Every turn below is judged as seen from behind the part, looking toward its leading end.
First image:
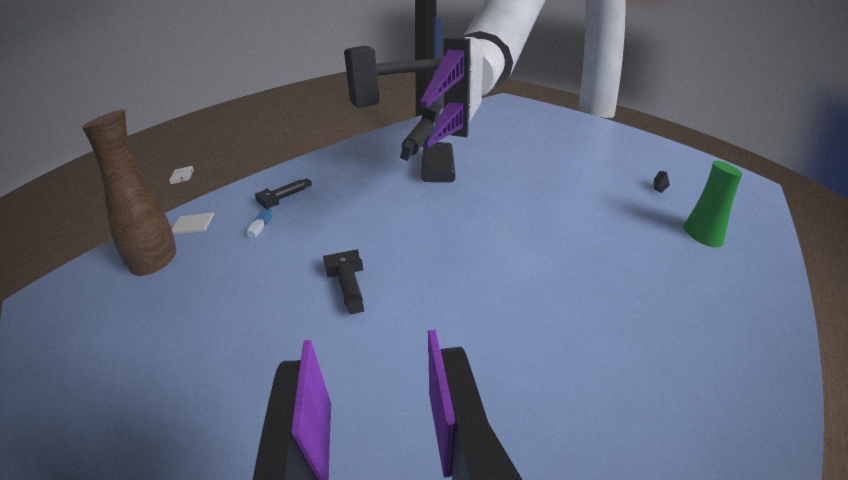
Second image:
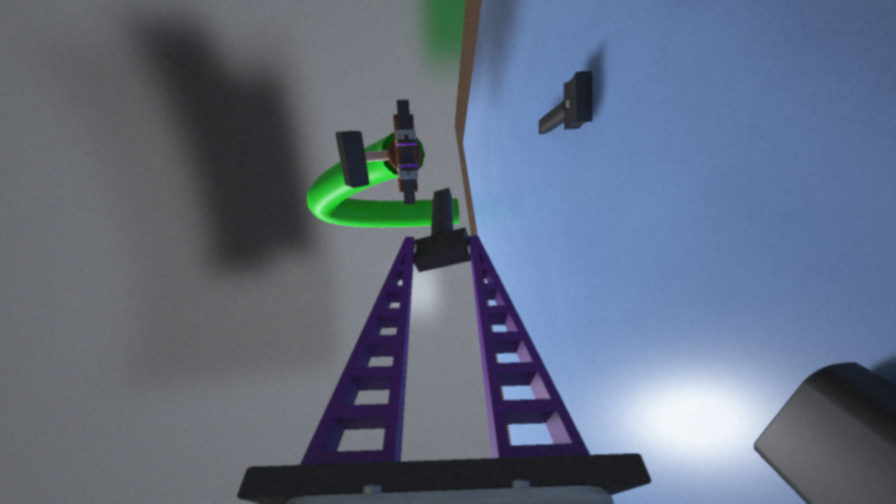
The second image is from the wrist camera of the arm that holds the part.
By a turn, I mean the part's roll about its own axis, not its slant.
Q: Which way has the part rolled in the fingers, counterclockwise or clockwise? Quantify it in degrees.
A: counterclockwise, 18°
